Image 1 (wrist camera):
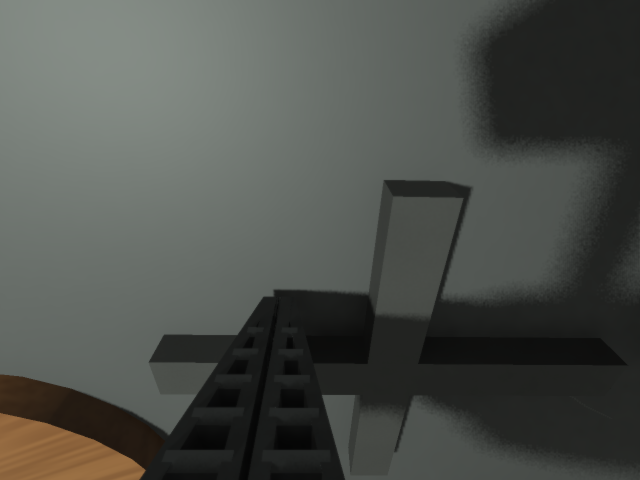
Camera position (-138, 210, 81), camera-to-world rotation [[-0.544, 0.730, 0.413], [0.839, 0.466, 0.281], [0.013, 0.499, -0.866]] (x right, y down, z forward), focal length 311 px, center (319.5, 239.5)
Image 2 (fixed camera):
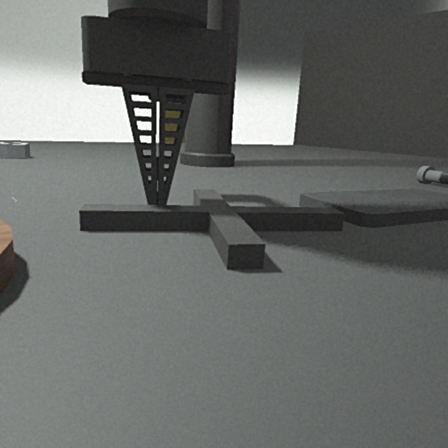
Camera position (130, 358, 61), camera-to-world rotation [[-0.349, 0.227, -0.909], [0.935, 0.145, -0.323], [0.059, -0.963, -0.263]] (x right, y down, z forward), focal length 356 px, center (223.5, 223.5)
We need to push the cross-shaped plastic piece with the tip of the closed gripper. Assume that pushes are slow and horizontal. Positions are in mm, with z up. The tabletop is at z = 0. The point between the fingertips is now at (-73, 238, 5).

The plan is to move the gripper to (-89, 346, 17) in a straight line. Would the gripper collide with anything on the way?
Yes.
